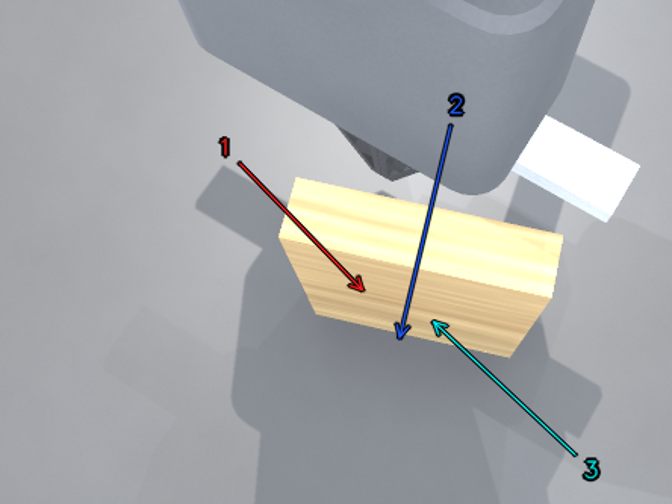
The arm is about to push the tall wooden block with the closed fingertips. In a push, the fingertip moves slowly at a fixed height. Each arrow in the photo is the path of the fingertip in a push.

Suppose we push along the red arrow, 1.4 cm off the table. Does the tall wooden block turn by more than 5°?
Yes
